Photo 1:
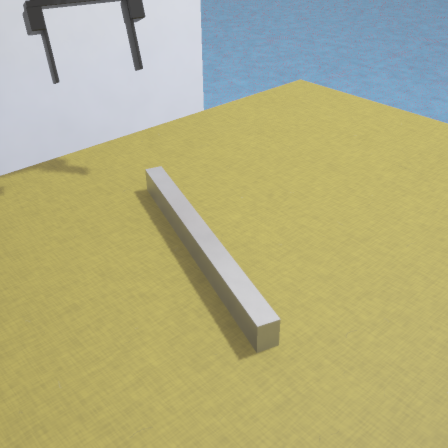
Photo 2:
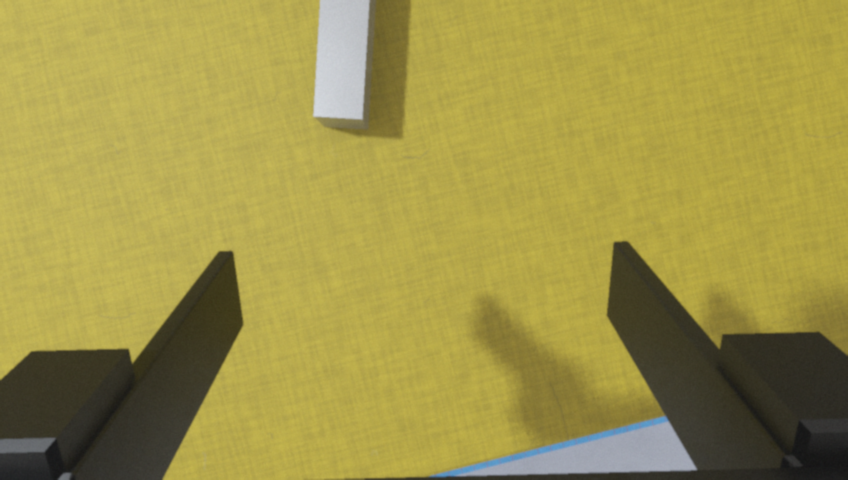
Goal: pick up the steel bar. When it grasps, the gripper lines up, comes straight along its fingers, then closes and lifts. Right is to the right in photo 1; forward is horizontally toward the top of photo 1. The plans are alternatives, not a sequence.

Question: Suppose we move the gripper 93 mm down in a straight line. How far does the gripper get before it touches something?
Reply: All the way

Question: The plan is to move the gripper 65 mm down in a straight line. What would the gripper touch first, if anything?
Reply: Nothing

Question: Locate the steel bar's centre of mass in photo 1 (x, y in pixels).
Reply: (199, 240)

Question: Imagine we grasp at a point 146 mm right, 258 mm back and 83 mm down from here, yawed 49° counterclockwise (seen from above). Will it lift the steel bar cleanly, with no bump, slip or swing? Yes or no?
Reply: No

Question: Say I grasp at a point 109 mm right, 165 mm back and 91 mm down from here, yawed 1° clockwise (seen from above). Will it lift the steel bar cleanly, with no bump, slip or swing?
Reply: Yes

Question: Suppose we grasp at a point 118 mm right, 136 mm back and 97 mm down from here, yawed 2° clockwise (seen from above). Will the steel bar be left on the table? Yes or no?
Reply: No
